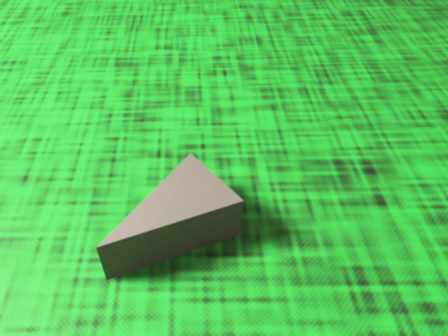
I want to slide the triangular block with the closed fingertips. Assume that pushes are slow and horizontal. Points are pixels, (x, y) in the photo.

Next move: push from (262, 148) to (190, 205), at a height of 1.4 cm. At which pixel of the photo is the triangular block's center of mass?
(180, 215)

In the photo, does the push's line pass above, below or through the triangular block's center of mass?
Through it

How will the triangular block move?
It slides along with almost no turn.
